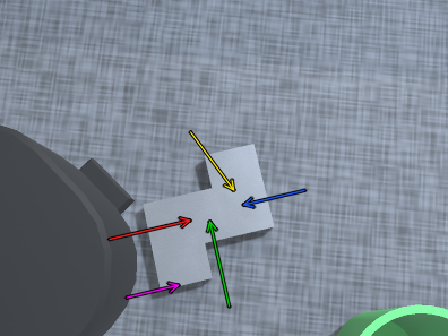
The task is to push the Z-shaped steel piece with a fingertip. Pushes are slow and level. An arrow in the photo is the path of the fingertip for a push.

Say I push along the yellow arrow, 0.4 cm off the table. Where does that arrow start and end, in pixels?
From [190, 132] to [233, 189]

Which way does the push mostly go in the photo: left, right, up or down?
down

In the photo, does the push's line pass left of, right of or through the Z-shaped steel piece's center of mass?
Right of it

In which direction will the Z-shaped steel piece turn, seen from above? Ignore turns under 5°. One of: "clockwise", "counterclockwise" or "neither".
clockwise
